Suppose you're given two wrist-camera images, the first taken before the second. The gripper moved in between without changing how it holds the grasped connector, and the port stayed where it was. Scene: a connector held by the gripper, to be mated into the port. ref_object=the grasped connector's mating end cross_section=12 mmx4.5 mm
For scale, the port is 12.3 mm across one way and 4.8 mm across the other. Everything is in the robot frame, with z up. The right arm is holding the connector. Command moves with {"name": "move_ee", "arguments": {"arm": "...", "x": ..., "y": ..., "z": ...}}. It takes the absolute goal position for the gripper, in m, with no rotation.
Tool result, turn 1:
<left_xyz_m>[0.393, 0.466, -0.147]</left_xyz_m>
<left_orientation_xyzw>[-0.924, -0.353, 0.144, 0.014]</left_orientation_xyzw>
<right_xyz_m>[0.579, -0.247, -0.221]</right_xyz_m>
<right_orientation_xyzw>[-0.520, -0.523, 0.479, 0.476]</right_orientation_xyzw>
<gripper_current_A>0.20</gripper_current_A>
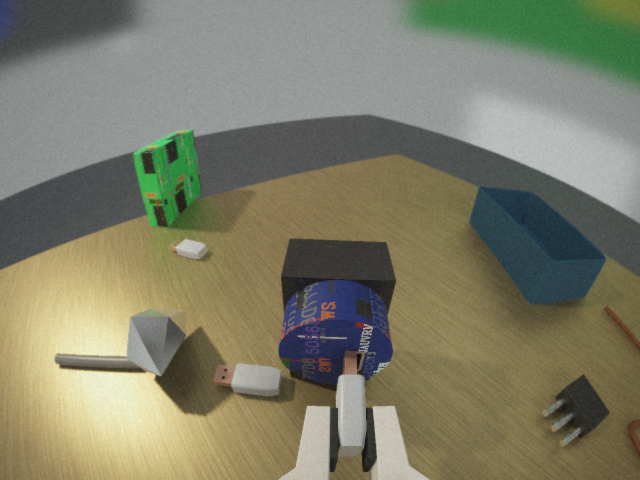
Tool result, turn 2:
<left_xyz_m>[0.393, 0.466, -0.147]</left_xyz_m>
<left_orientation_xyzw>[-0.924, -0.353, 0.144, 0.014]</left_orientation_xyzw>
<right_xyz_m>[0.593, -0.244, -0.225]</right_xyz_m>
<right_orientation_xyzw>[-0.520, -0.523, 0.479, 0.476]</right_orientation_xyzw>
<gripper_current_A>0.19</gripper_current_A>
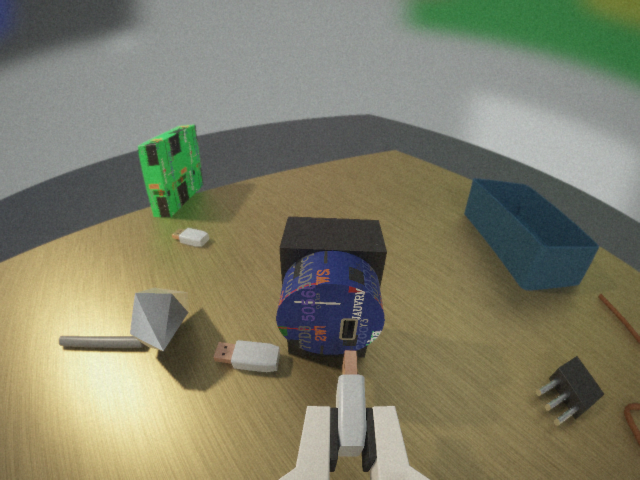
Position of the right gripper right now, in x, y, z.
[0.593, -0.244, -0.225]
